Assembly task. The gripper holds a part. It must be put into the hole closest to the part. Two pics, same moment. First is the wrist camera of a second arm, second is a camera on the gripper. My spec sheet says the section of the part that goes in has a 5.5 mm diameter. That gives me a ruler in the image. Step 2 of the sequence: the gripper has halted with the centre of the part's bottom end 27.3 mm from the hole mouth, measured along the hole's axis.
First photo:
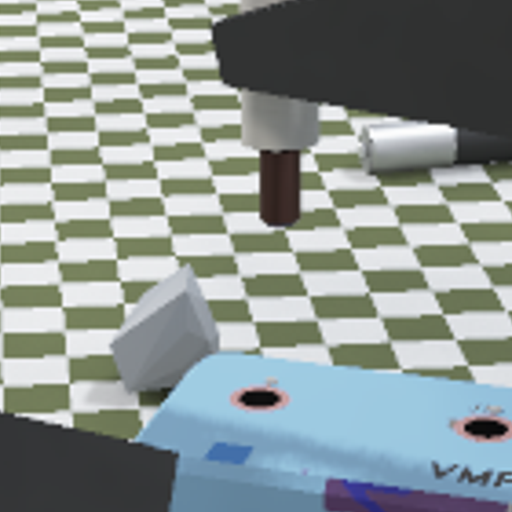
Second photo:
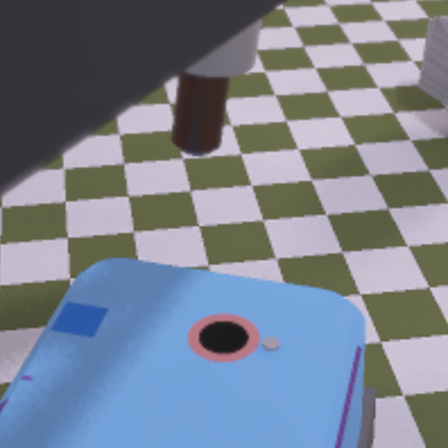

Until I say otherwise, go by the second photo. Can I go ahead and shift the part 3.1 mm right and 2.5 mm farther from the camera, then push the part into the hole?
No. Tilt the part's back end 7° left, pivoting on its lower end. Then make that move, and slide it straight in.
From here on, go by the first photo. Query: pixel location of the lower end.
(280, 224)
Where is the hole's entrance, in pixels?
(259, 398)
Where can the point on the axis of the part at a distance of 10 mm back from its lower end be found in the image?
(280, 150)
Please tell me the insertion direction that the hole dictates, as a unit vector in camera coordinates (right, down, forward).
[0.04, 0.88, 0.47]
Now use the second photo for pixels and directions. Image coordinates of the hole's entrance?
(223, 337)
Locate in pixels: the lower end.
(195, 147)
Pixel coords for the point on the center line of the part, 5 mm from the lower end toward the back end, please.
(200, 105)
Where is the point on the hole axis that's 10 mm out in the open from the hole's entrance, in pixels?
(223, 266)
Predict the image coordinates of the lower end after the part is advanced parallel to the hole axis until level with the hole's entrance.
(197, 352)
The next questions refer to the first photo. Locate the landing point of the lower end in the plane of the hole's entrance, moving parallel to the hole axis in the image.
(277, 408)
